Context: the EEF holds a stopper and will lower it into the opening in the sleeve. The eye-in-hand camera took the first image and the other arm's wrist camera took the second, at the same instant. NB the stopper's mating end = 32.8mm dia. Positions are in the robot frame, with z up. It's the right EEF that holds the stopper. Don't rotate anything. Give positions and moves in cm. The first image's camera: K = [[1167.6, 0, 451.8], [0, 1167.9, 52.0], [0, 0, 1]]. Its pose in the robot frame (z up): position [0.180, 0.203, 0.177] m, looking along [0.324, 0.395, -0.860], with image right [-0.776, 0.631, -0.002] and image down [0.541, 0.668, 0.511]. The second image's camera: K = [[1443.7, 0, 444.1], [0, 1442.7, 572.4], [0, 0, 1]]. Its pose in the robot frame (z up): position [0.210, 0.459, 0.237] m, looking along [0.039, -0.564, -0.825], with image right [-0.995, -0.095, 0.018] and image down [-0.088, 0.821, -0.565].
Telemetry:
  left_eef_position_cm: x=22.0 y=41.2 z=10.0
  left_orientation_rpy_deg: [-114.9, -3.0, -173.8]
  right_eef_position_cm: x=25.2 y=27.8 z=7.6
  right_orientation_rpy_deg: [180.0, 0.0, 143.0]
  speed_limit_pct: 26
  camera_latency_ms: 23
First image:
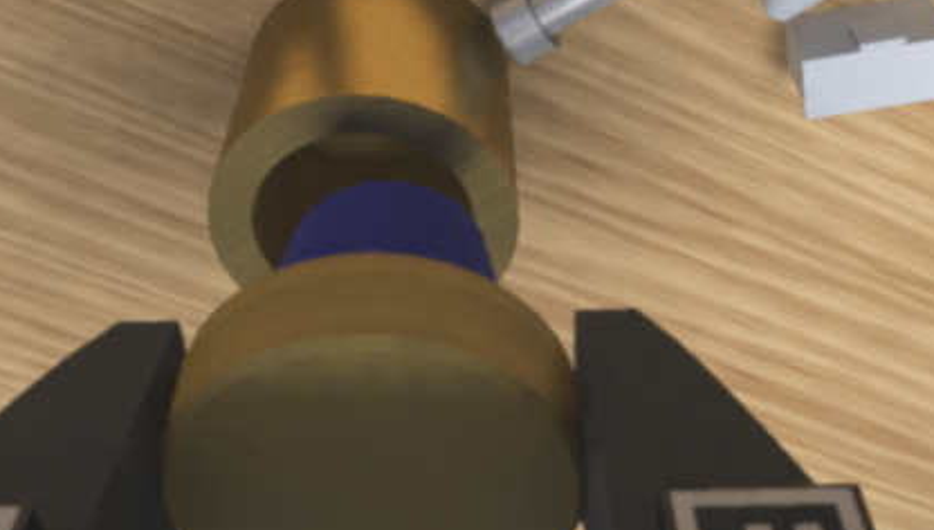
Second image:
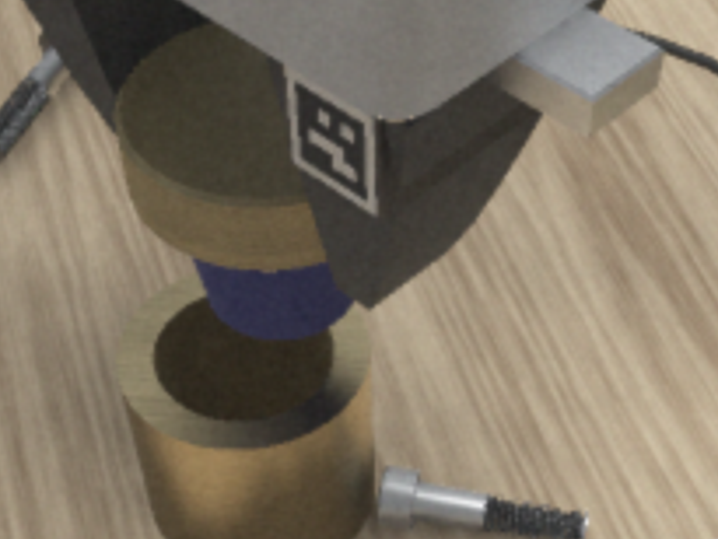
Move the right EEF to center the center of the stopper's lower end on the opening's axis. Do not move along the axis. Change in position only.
x=0.8 y=0.2 z=0.0
